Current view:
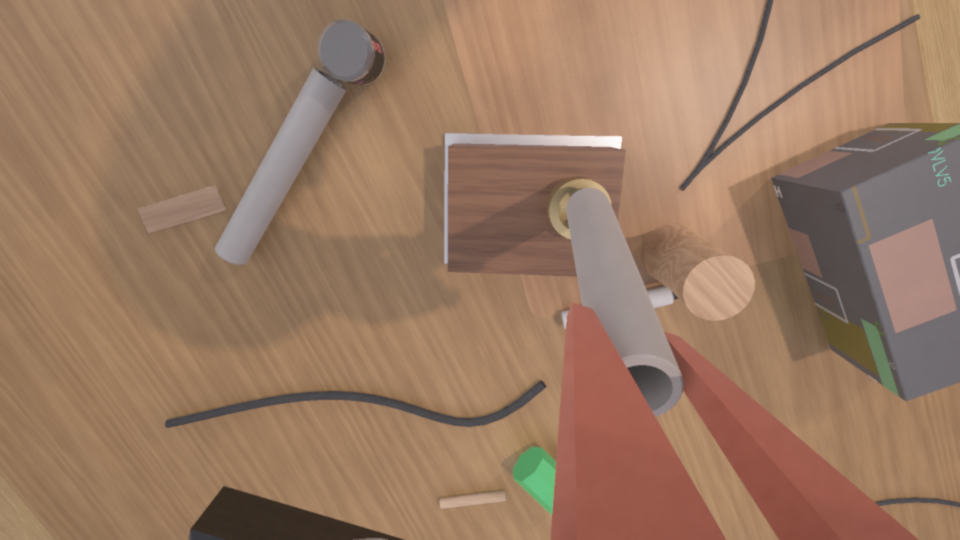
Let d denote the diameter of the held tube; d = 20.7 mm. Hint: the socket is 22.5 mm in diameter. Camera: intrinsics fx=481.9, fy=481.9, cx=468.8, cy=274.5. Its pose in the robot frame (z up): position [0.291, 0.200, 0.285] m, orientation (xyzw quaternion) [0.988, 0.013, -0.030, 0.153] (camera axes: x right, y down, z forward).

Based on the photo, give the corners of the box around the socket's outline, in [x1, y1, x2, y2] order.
[558, 188, 602, 231]
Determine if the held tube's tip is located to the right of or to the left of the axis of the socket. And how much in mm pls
1 mm right
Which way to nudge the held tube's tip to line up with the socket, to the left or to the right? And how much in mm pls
1 mm left
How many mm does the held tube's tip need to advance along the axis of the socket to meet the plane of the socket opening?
Can't tell exactly when looking along the axis: roughly 7 to 33 mm. A side view would help.
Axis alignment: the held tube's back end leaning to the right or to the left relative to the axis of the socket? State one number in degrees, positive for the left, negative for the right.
+3
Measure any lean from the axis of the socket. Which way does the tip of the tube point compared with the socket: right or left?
Right
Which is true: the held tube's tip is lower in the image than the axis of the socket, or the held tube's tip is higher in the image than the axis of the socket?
higher
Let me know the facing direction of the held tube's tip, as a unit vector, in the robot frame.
[0.05, 0.18, -0.98]
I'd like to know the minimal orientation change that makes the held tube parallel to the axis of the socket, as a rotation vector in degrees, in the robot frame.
[-10, 3, 0]
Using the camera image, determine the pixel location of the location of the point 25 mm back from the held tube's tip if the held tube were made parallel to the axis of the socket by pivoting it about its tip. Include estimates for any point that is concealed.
(597, 218)
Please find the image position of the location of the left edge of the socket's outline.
(558, 210)
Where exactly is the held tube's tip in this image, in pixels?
(588, 208)
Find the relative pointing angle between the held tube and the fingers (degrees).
11
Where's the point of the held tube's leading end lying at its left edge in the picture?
(566, 207)
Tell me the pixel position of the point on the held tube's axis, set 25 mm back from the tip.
(593, 228)
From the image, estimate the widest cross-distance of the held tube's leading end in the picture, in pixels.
45
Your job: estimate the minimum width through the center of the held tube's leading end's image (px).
40
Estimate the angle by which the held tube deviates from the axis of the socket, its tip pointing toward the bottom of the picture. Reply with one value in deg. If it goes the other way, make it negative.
-10
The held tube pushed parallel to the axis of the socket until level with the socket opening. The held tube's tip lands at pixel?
(583, 203)
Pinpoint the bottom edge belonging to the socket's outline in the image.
(578, 231)
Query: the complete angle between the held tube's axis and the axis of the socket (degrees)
11
